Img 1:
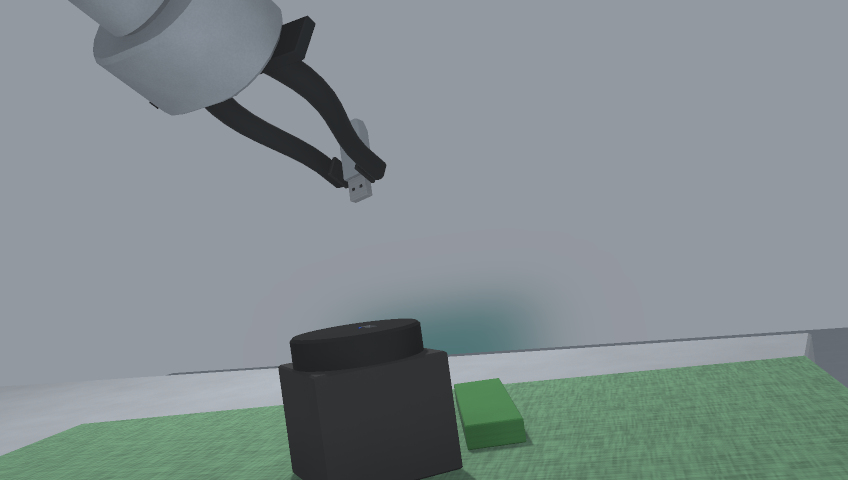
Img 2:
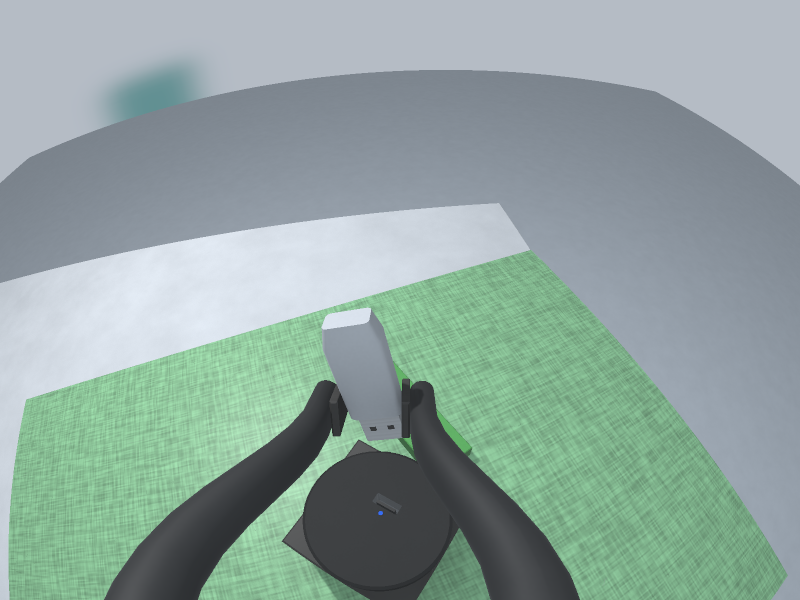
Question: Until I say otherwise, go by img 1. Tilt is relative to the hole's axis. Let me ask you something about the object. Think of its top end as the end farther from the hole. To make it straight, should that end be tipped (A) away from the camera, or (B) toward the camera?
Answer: B

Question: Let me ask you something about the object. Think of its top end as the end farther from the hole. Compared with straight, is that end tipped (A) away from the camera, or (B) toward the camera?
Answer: A

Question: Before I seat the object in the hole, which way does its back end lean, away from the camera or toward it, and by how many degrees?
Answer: Away from the camera, by 18.1 degrees.

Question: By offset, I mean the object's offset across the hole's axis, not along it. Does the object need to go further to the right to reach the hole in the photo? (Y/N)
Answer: N

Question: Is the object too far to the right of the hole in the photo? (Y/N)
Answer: Y

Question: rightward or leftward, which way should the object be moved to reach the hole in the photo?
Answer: leftward

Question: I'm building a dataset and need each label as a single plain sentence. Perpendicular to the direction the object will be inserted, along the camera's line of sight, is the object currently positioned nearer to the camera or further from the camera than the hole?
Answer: It is positioned further from the camera.
